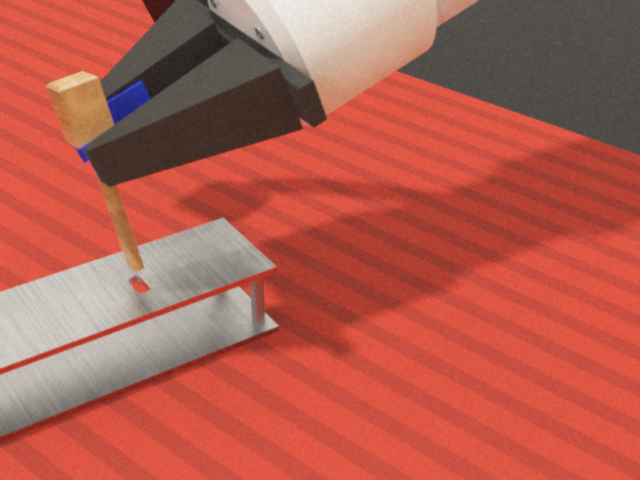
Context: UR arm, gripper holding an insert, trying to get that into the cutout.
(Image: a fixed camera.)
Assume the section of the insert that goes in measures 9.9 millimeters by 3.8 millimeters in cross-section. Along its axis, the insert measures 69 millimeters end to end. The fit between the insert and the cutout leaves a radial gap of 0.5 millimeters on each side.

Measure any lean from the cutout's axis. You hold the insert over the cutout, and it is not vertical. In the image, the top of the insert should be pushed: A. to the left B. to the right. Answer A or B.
B
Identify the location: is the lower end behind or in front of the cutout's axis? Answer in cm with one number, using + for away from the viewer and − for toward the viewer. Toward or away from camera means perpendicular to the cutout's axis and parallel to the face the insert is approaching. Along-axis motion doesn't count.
+0.02
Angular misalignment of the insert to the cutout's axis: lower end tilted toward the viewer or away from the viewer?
toward
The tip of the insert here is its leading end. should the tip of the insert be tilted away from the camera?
yes
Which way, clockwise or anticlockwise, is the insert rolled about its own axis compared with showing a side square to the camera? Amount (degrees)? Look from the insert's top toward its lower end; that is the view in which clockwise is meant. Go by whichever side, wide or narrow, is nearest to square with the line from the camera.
13.6° anticlockwise
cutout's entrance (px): [139, 283]
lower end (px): [136, 266]
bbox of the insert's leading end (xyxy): [128, 261, 144, 271]
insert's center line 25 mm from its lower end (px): [113, 202]
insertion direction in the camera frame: [0.01, 0.84, 0.55]
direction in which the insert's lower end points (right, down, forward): [0.24, 0.89, 0.39]
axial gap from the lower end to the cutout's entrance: 0.73 cm
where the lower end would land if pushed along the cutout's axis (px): [138, 283]
